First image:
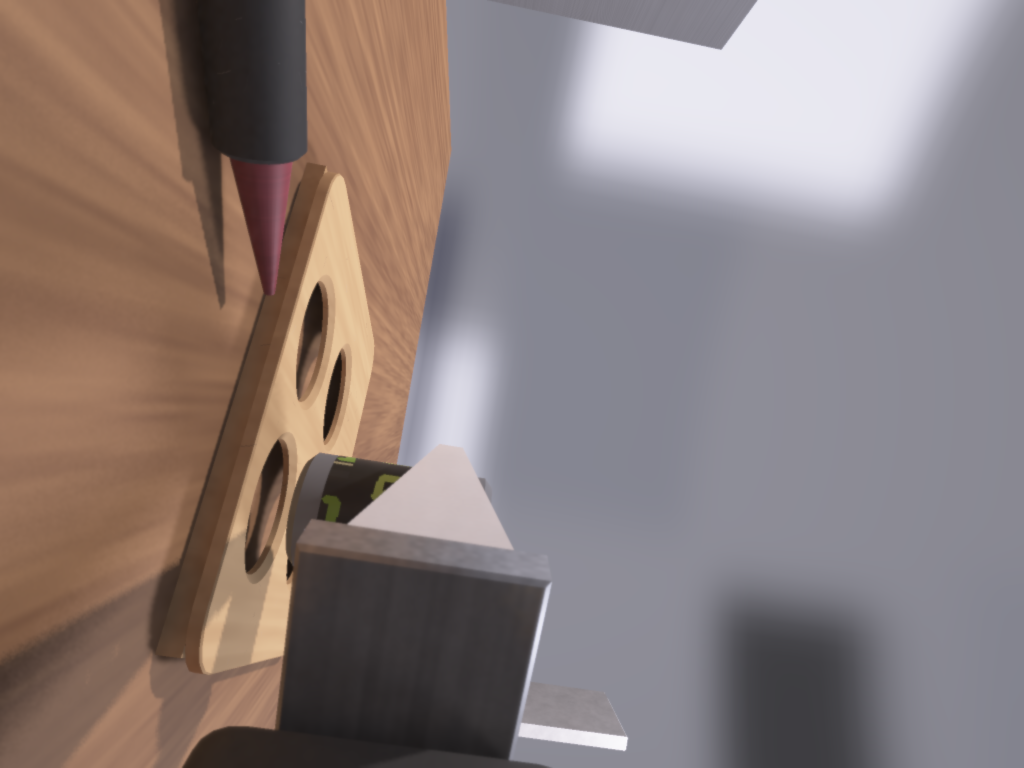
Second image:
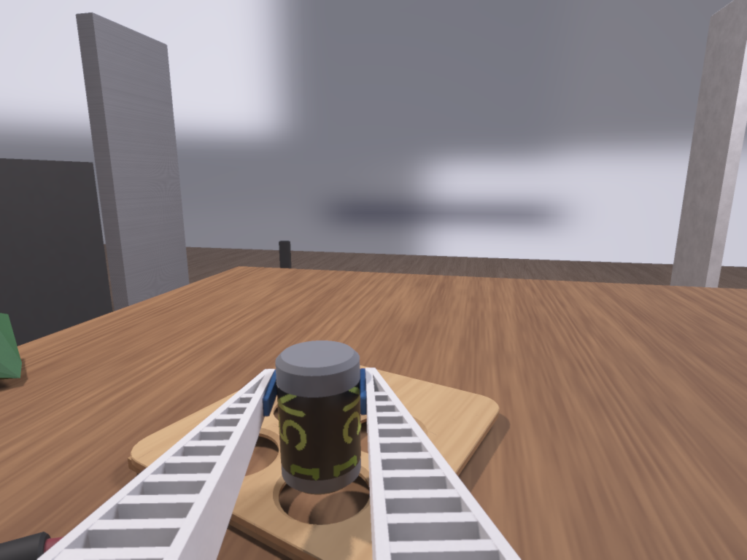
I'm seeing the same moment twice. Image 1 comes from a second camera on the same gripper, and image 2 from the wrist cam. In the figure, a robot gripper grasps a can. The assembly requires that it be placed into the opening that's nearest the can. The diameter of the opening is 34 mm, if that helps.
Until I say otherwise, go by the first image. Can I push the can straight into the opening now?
Yes. It's lined up and straight, so guide it straight in.
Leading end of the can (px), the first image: (301,508)
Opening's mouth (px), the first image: (273,506)
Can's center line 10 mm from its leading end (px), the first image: (341,514)
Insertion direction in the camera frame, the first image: [-0.98, -0.17, -0.07]
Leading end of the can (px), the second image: (321,471)
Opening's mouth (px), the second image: (324,487)
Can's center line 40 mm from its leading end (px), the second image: (318,370)
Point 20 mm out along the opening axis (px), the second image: (323,439)
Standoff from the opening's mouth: 7.1 mm
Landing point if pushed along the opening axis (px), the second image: (322,488)
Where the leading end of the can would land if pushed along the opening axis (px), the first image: (273,503)
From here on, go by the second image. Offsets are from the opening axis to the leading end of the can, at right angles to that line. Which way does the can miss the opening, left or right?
left
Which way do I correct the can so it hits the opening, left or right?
right
